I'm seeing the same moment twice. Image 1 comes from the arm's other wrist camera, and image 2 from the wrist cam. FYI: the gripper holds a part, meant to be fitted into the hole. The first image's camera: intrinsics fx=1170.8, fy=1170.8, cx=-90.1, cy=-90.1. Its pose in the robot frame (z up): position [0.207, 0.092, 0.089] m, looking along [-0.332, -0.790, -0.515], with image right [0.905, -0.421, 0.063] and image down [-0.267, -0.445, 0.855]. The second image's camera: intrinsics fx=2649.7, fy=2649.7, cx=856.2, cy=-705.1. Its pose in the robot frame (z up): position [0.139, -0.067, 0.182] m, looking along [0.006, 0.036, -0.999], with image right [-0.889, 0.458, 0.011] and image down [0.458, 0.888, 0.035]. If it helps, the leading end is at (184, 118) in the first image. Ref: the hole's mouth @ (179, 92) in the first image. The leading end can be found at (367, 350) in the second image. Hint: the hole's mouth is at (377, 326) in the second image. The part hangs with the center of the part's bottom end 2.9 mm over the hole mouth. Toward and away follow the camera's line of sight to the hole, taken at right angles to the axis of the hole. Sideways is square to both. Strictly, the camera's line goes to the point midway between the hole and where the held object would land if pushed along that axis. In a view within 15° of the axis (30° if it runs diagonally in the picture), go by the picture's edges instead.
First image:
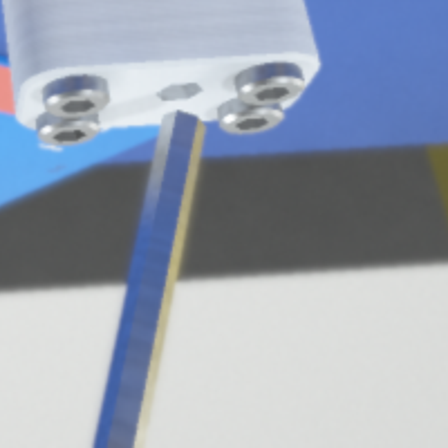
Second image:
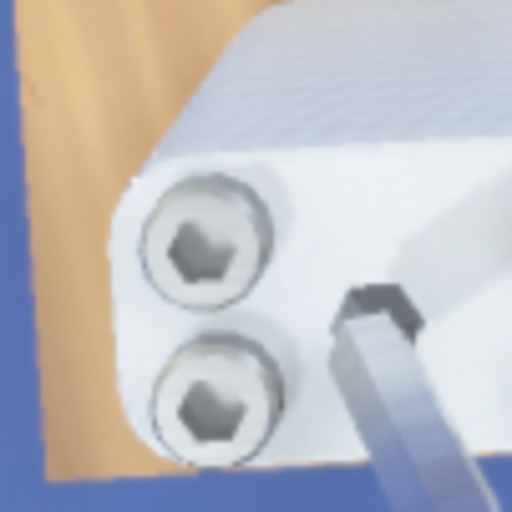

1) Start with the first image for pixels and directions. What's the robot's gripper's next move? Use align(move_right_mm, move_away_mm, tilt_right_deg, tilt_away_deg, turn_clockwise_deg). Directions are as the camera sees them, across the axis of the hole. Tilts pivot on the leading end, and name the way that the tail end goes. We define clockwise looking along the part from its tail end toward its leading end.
align(0.0, 0.0, 20, 7, 1)
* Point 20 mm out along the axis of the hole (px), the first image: (217, 288)
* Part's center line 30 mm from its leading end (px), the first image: (123, 419)
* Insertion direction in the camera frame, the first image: [-0.06, -0.85, 0.52]
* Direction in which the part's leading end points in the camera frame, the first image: [0.30, -0.81, 0.51]
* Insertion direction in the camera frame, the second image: [-0.01, -0.04, 1.00]
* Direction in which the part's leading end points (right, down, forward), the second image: [-0.37, -0.03, 0.93]
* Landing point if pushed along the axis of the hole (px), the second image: (377, 326)
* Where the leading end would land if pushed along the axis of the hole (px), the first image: (179, 92)
